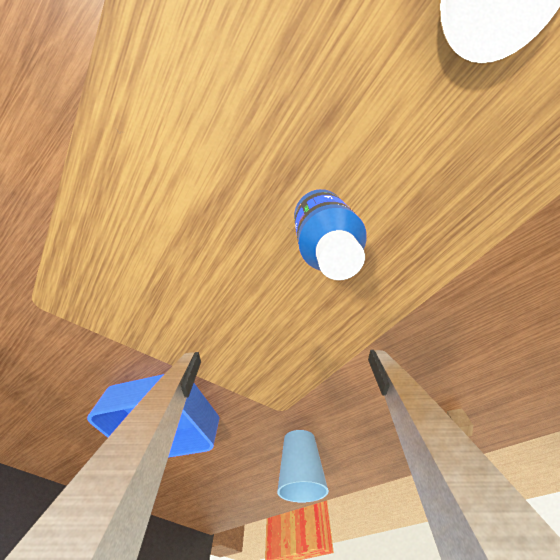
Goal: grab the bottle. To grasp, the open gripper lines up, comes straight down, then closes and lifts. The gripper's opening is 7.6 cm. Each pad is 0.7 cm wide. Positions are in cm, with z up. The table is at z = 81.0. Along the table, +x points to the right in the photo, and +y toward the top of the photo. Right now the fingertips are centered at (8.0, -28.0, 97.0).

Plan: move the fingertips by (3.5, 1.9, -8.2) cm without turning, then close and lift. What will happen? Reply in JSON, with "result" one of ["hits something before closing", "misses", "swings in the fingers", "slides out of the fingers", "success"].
{"result": "success"}

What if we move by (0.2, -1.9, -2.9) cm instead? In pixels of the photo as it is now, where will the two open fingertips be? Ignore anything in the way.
(222, 341) and (350, 339)

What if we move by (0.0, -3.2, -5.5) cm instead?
(229, 328) and (336, 326)

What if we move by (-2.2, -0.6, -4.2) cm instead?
(186, 310) and (309, 308)

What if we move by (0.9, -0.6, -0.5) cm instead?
(223, 357) and (381, 355)
